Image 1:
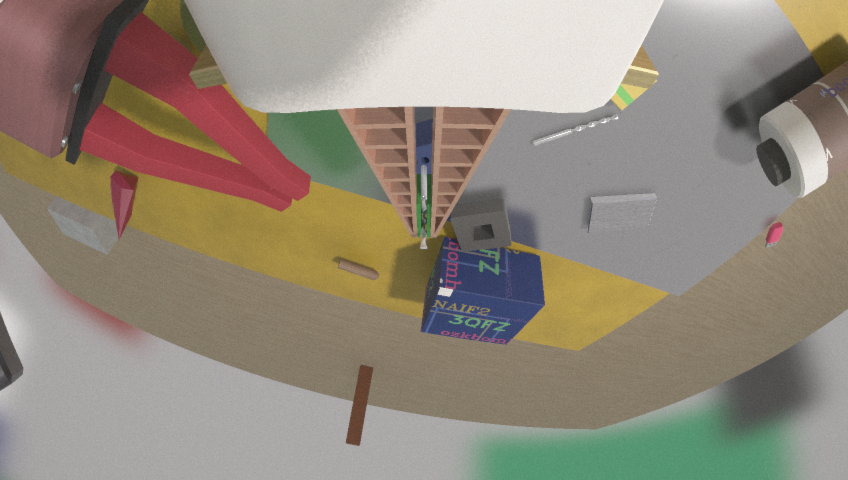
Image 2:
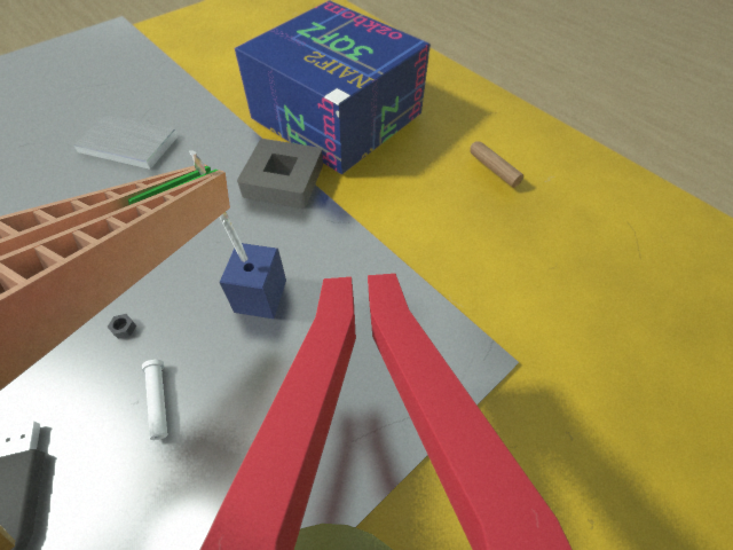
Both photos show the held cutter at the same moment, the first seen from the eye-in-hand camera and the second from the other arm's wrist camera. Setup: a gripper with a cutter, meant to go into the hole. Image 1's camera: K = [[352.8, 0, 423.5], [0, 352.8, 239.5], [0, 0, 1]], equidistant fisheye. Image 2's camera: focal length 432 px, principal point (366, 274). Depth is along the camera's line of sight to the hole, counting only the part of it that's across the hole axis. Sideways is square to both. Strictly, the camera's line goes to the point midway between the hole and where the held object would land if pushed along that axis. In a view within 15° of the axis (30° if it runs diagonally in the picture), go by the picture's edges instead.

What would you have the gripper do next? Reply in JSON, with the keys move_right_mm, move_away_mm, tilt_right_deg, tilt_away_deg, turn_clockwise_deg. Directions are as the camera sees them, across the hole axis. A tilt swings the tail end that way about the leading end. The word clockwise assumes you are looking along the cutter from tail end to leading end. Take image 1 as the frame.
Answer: {"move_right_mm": 0.1, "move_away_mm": 0.6, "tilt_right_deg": -6, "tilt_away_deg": 1, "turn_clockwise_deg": 0}

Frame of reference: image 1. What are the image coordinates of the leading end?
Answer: (423, 166)

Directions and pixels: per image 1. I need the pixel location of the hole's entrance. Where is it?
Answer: (425, 160)

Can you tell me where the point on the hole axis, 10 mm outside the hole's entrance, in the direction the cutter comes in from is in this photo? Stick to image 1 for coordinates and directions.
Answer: (423, 171)

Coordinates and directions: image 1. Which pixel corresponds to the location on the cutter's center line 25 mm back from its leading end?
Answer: (423, 198)

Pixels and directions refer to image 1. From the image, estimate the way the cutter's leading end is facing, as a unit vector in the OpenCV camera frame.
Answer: [0.00, -0.77, 0.64]

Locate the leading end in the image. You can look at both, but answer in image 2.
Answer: (244, 259)

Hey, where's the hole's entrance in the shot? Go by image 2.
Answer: (248, 267)

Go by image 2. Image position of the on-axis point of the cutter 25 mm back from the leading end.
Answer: (224, 218)

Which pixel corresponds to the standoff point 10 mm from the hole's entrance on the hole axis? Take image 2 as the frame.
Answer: (243, 253)

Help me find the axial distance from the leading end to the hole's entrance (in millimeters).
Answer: 7

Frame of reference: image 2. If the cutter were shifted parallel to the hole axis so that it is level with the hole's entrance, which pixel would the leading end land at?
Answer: (247, 268)

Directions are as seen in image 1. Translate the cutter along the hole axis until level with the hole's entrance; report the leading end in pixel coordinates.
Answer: (425, 159)
